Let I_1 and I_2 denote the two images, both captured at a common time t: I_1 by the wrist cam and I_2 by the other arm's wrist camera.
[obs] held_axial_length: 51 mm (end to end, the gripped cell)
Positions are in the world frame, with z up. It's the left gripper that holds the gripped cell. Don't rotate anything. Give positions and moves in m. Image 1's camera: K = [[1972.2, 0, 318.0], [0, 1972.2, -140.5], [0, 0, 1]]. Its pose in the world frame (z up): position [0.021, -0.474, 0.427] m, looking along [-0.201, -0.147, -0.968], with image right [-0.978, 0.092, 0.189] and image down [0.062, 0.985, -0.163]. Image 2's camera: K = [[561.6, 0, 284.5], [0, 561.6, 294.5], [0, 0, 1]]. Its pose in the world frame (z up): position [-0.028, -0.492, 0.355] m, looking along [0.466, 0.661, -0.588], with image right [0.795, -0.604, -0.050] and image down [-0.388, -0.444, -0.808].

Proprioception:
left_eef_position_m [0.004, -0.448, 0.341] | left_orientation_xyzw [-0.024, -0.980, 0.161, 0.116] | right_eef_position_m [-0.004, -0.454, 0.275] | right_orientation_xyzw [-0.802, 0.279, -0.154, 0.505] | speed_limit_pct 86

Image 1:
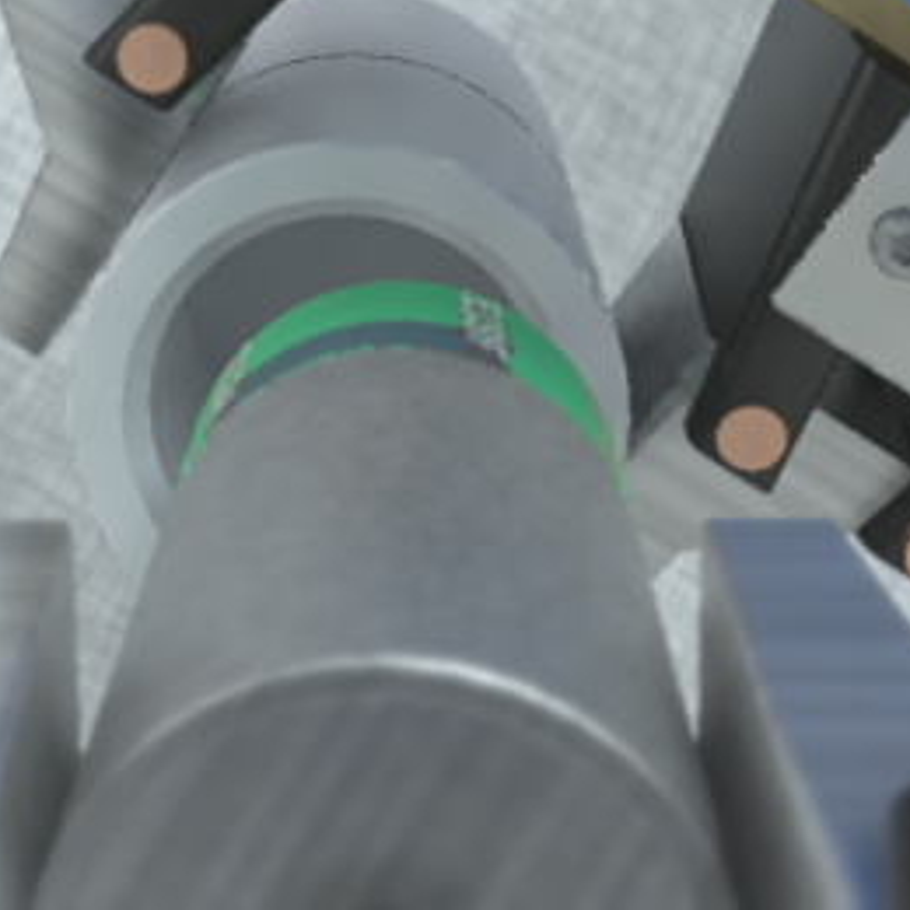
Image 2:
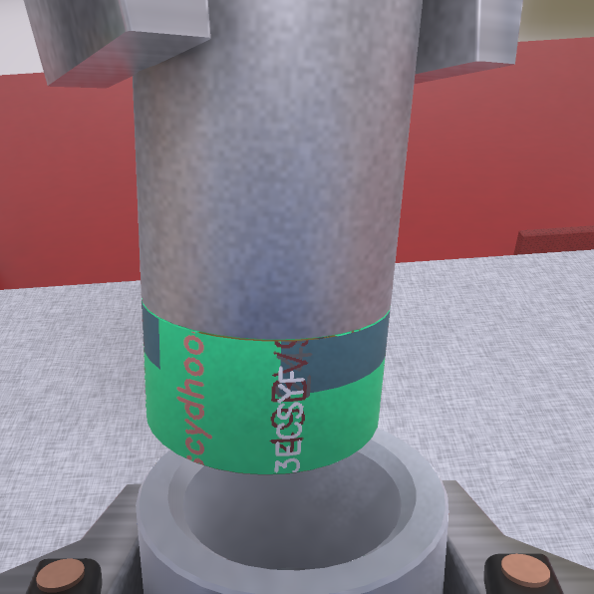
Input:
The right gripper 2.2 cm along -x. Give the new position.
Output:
[-0.026, -0.454, 0.275]
